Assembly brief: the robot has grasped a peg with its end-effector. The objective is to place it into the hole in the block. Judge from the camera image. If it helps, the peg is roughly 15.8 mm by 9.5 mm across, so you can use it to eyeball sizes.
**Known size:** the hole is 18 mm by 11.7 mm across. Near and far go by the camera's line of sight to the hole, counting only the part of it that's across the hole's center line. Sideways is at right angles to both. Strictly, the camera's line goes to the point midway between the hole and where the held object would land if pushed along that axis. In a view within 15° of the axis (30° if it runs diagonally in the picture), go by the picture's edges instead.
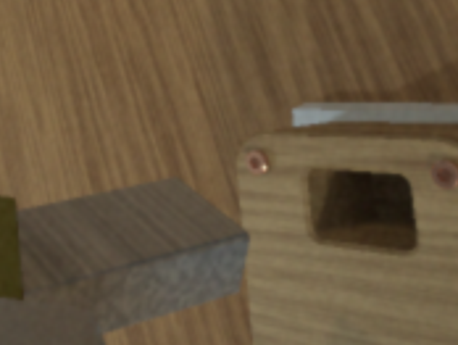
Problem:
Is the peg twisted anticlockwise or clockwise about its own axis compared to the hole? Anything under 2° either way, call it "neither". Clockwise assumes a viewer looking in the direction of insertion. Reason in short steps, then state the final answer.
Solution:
Across its tip, its midline runs from x=199, y=261 to x=210, y=202
Matched to the hole, that would run from x=208, y=267 to x=200, y=198
So it's rolled about 24° clockwise
Answer: clockwise
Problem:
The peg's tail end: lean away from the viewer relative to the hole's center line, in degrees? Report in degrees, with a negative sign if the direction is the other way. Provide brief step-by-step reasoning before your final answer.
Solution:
Tip at x=204, y=232
20 mm back along its center line: x=87, y=262
If it were straight, that would be at x=103, y=257
The difference has a component of 19.0 px away from the viewer
At about 5.26 px/mm, that's 19.0 / 5.26 = 3.6 mm
Its tail end leans asin(3.6 / 20) = 10° that way, so its tip points toward the viewer
Answer: +10
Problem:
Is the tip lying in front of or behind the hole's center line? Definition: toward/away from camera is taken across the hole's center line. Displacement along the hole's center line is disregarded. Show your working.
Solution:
Tip at x=204, y=232, hole at x=356, y=208
Gap along the axis ≈ 34.4 mm
Pushed straight in, it lands at x=337, y=199
Its miss has a component of 15.5 px away from the viewer
Scale that way ≈ 5.41 px/mm
Offset = 15.5 / 5.41 = 2.9 mm
Answer: behind
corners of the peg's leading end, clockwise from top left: x=173, y=174, x=250, y=234, x=238, y=296, x=163, y=230
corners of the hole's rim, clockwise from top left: x=303, y=168, x=407, y=175, x=416, y=253, x=310, y=238
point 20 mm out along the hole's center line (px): x=285, y=227
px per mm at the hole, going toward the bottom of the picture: 6.7
